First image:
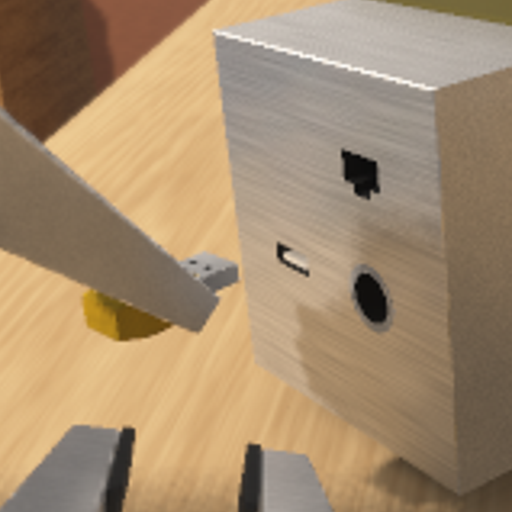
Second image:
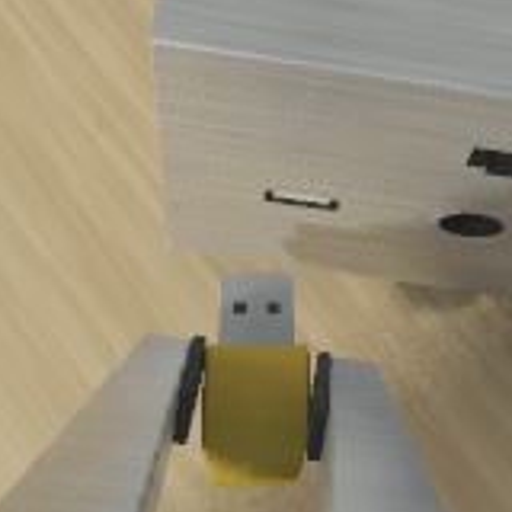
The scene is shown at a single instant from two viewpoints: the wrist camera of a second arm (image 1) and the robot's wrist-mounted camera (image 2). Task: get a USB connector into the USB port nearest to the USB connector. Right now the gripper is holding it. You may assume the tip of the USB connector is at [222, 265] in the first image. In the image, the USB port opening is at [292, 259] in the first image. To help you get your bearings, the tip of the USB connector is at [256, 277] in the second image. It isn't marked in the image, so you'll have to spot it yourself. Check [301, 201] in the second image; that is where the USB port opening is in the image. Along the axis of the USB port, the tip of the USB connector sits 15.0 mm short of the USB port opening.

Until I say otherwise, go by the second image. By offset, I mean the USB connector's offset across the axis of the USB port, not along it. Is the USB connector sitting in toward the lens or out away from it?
in
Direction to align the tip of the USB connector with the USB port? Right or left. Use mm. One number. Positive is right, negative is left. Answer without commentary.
5
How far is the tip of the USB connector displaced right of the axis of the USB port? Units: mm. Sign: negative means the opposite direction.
-5
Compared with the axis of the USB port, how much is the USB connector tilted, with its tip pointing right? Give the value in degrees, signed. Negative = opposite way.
-7.8
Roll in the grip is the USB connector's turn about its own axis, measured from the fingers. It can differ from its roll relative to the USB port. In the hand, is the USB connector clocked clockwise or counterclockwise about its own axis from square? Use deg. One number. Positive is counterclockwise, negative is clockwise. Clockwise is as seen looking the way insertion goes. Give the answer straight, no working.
0.0
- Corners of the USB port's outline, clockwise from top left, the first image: [275, 241], [307, 256], [309, 277], [278, 261]
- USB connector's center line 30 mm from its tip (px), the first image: [109, 314]
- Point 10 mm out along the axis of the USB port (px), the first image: [255, 272]
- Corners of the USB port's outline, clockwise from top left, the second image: [265, 190], [340, 200], [337, 211], [263, 201]
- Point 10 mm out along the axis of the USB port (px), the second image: [293, 256]
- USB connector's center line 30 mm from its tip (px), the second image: [254, 467]
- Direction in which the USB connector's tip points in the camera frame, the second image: [-0.03, -0.91, 0.41]
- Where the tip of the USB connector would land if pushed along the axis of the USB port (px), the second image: [269, 192]
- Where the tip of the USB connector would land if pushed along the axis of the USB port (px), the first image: [278, 246]
